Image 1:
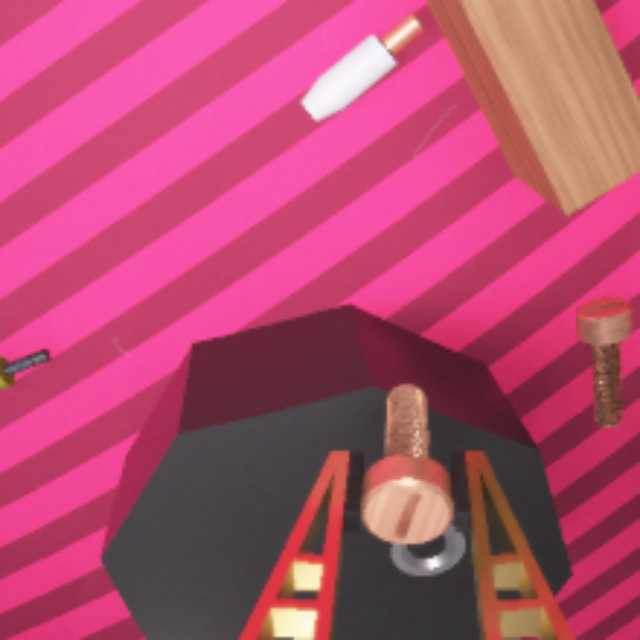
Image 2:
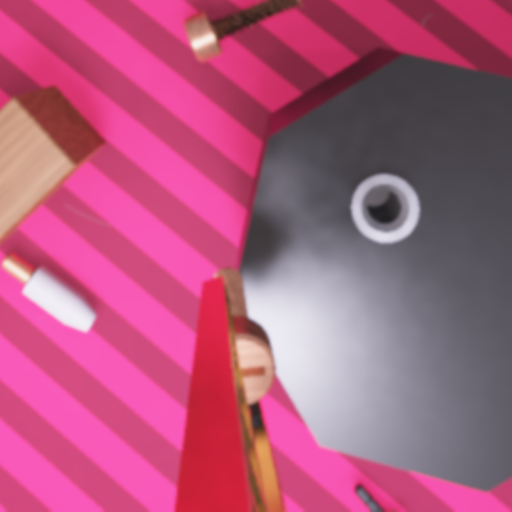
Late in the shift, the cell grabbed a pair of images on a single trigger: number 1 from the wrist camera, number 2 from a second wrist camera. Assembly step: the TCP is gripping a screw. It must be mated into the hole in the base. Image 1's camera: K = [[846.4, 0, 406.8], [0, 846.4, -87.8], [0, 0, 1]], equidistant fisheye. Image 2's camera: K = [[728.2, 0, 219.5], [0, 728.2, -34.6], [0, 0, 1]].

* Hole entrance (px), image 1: [428, 549]
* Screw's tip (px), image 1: [407, 399]
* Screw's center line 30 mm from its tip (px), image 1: [407, 489]
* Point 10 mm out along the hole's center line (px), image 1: [437, 575]
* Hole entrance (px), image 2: [385, 208]
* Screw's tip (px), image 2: [227, 281]
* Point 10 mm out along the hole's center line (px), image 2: [391, 218]
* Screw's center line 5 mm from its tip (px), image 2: [228, 291]
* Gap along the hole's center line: 3.6 mm
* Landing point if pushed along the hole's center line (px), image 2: [227, 276]
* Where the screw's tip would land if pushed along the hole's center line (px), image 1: [404, 391]
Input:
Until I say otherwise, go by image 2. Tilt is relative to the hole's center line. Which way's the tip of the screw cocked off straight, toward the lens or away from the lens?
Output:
Toward
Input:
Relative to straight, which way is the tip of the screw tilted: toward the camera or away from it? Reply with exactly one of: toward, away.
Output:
toward
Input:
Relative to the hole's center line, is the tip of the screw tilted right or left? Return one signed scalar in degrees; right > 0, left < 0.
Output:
-5.6
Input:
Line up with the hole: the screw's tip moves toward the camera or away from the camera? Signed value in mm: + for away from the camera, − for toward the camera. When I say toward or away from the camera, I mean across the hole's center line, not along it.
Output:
-10.9
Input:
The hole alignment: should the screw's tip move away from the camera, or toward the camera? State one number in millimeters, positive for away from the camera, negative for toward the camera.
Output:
-10.9
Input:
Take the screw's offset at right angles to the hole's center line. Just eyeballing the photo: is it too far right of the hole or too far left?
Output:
It's too far left.
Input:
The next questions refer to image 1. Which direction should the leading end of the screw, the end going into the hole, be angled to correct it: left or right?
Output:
left
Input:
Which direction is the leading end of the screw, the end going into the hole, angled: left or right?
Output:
right
